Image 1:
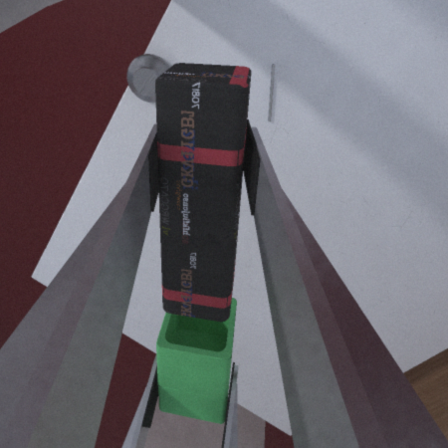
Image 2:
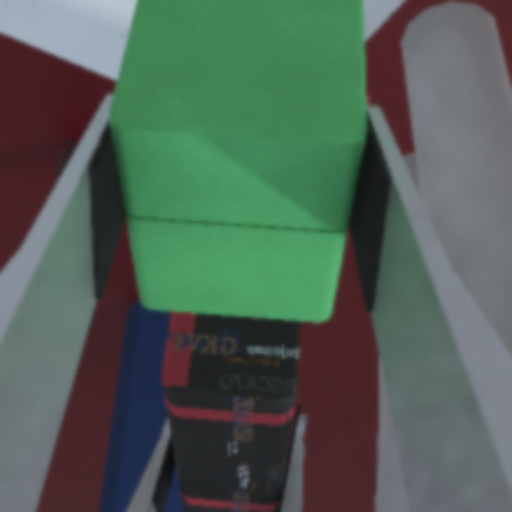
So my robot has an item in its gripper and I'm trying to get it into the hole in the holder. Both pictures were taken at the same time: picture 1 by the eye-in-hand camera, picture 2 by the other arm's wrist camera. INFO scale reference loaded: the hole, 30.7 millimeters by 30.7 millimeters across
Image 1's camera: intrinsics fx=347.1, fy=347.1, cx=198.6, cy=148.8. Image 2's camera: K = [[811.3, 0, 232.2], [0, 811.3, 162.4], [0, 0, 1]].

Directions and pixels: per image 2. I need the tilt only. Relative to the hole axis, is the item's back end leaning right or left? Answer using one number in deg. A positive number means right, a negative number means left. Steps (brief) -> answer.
Tip at x=233, y=331
50 mm back along its center line: x=233, y=417
If it were straight, that would be at x=233, y=417
The difference has a component of 0.5 px right
At about 3.64 px/mm, that's 0.5 / 3.64 = 0.1 mm
Its back end leans asin(0.1 / 50) = 0° that way
So: 0
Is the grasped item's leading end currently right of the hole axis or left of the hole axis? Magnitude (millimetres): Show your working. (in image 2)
Tip at x=233, y=331, hole at x=241, y=236
Gap along the axis ≈ 28.2 mm
Pushed straight in, it lands at x=233, y=265
Its miss has a component of 7.7 px left
Scale that way ≈ 4.93 px/mm
Offset = 7.7 / 4.93 = 1.6 mm
So: 1.6 mm left
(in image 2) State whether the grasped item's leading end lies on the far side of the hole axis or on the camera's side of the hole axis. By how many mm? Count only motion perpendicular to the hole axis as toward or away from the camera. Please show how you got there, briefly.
Image 2: tip at x=233, y=331, hole at x=241, y=236
Image 1: tip at x=200, y=291, hole at x=199, y=320
Let g be the gap along the axis, d the offset away from image 2's camera, and s the offset to the right in image 2
s ≈ -1.6 mm
In image 2 it looks 21.6 mm out along the axis: 0.56 g - 0.83 d - 0.01 s = 21.6
In image 1 it looks 12.0 mm out along the axis: 0.63 g + 0.76 d + 0.17 s = 12.0
Solving: g = 28.0 mm, d = -7.1 mm
So: 7.1 mm to the camera's side
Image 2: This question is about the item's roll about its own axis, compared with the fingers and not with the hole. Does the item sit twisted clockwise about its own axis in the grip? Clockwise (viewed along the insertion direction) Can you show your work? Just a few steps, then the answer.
Across its tip, its midline runs from x=172, y=327 to x=295, y=336
Square in the fingers, that would run from x=173, y=319 to x=294, y=344
So it's rolled about 8° clockwise
So: Yes
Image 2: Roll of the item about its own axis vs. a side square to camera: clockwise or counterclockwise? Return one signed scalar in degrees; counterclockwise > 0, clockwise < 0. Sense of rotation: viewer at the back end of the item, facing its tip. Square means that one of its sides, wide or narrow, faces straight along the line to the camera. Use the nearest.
5
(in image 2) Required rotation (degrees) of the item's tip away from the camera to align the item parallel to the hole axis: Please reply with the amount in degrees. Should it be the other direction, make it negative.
0
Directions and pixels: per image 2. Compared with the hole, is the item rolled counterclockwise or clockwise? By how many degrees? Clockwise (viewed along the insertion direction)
0 deg
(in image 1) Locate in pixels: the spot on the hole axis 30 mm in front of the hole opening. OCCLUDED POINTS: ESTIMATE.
x=200, y=277
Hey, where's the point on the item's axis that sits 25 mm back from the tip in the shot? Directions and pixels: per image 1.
x=201, y=250
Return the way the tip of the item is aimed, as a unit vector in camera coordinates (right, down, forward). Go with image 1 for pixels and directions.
[-0.02, 0.91, 0.42]
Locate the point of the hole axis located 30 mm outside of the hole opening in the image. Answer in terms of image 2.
x=240, y=308
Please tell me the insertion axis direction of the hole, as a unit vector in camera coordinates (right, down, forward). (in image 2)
[0.00, -0.63, -0.78]
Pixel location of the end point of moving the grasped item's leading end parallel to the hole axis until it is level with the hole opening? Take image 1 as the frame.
x=198, y=332
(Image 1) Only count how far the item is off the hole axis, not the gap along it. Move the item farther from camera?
Yes
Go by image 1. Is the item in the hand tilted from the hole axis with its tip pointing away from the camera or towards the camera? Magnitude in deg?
0 deg
